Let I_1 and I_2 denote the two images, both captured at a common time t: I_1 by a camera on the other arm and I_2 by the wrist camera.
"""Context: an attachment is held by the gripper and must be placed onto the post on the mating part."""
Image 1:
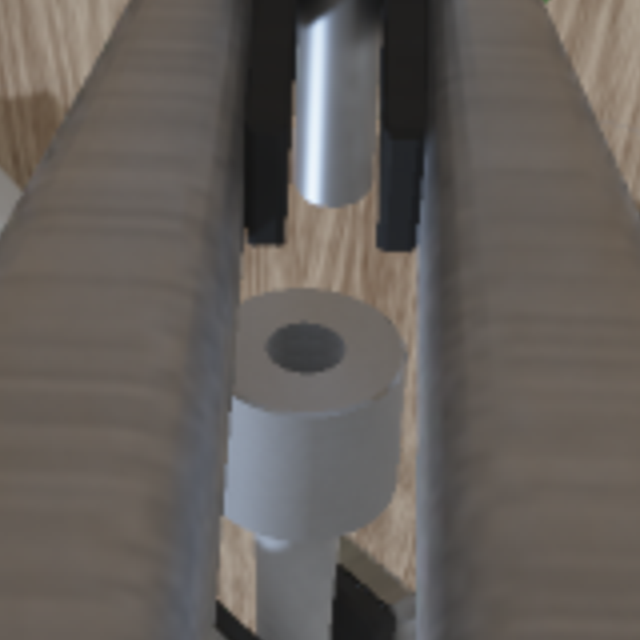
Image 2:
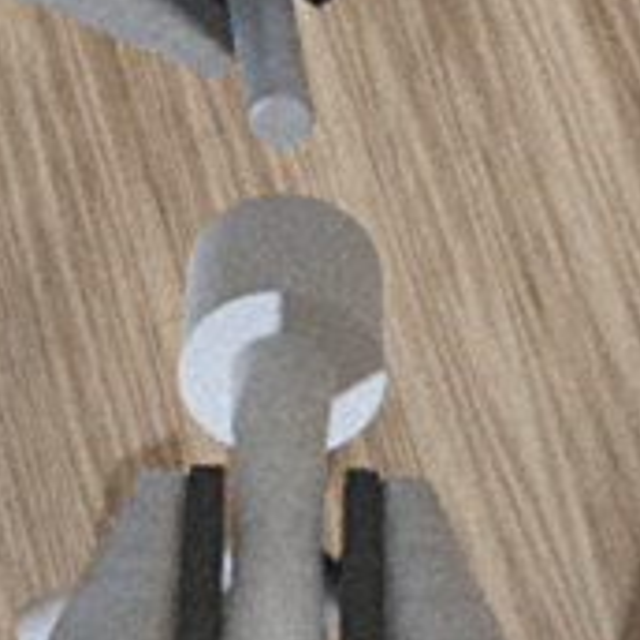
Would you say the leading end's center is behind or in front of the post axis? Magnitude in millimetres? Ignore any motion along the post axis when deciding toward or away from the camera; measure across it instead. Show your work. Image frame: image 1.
Image 1: leading end at x=305, y=347, post at x=333, y=181
Image 2: leading end at x=284, y=275, post at x=282, y=122
Let g be the gap along the axis, d the offset away from image 1's camera, and s the offset to the right in image 1
s ≈ -1.5 mm
In image 1 it looks 12.3 mm out along the axis: 0.69 g - 0.73 d - 0.01 s = 12.3
In image 2 it looks 11.0 mm out along the axis: 0.66 g + 0.64 d - 0.39 s = 11.0
Solving: g = 16.7 mm, d = -1.0 mm
Answer: in front, 1.0 mm
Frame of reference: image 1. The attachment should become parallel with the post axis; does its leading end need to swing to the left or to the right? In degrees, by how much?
left, 1°
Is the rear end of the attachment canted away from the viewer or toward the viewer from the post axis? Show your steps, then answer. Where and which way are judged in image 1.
Leading end at x=305, y=347
20 mm back along its center line: x=296, y=546
If it were straight, that would be at x=301, y=506
The difference has a component of 43.5 px toward the viewer
At about 10.57 px/mm, that's 43.5 / 10.57 = 4.1 mm
Its rear end leans asin(4.1 / 20) = 12° that way, so its leading end points away from the viewer
Answer: toward
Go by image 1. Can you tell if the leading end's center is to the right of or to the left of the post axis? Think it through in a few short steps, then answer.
Leading end at x=305, y=347, post at x=333, y=181
Gap along the axis ≈ 16.8 mm
Pushed straight on, it lands at x=310, y=192
Its miss has a component of 22.5 px to the left
Scale that way ≈ 14.62 px/mm
Offset = 22.5 / 14.62 = 1.5 mm
Answer: left
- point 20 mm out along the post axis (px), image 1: x=326, y=364
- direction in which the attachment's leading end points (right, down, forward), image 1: [0.05, -0.84, -0.55]
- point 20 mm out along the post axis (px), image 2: x=314, y=303
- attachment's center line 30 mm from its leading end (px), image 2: x=277, y=546
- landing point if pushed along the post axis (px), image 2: x=259, y=125
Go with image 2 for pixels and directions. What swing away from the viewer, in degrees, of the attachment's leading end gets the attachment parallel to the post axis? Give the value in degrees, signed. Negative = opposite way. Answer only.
-10
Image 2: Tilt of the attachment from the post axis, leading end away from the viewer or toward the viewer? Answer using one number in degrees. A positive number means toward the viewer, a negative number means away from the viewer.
-10
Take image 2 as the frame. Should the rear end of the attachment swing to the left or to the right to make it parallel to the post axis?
right
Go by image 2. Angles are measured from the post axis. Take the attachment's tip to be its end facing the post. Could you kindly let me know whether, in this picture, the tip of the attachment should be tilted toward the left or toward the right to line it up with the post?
The tip should be tilted toward the left.
